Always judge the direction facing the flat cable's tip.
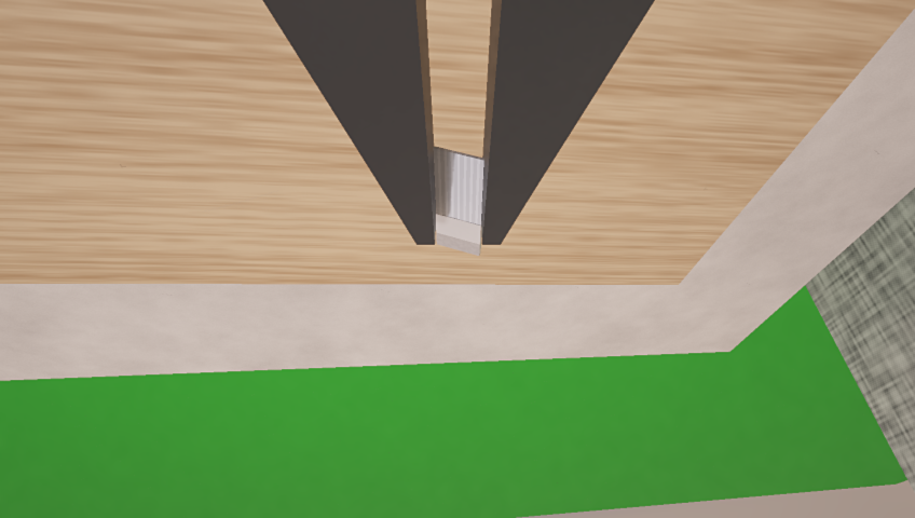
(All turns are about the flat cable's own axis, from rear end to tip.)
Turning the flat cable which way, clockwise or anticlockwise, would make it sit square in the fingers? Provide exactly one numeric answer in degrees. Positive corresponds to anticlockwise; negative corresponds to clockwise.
-19.8

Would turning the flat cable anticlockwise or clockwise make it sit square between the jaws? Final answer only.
clockwise
